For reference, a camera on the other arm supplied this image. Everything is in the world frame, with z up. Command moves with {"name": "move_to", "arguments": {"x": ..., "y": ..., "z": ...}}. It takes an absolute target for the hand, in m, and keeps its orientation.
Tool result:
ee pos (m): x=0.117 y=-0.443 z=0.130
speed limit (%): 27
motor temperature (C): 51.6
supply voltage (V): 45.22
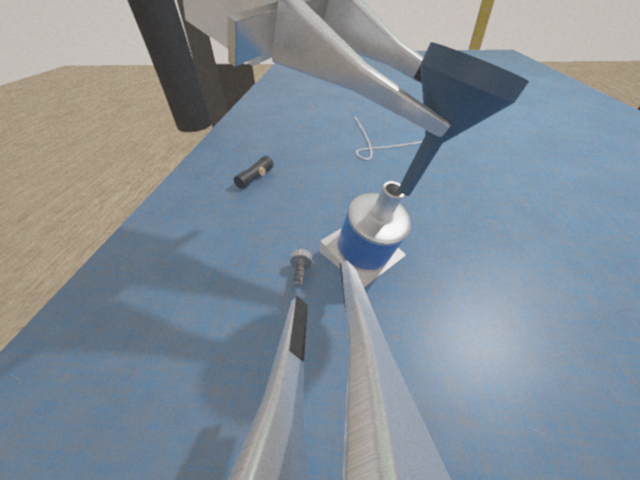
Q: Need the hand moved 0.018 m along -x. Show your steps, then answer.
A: Now at x=0.117 y=-0.443 z=0.130
Move by x=-0.018 y=0.000 z=0.000
x: 0.117 - 0.018 = 0.099
y: -0.443 + 0.000 = -0.443
z: 0.130 + 0.000 = 0.130
Final answer: {"name": "move_to", "arguments": {"x": 0.099, "y": -0.443, "z": 0.130}}
